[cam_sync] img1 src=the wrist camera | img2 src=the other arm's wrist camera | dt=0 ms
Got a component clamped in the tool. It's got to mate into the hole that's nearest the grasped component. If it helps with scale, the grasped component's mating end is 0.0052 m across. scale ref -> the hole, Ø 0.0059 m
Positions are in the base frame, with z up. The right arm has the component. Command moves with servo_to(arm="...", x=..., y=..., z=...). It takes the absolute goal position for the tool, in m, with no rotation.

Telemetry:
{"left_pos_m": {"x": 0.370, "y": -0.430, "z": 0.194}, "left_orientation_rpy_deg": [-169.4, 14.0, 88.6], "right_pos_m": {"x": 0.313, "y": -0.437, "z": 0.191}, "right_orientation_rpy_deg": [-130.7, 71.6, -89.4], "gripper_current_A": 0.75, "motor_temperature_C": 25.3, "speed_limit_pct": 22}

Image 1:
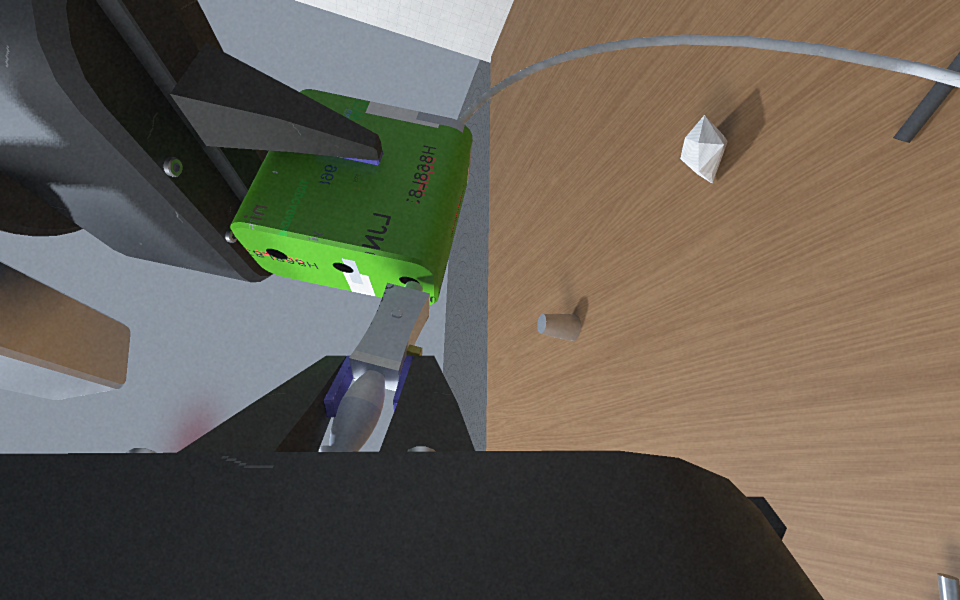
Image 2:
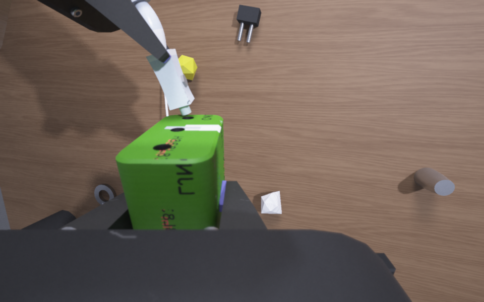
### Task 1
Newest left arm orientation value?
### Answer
[-169.4, 14.0, 88.6]
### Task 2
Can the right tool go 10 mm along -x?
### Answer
servo_to(arm="right", x=0.303, y=-0.437, z=0.191)
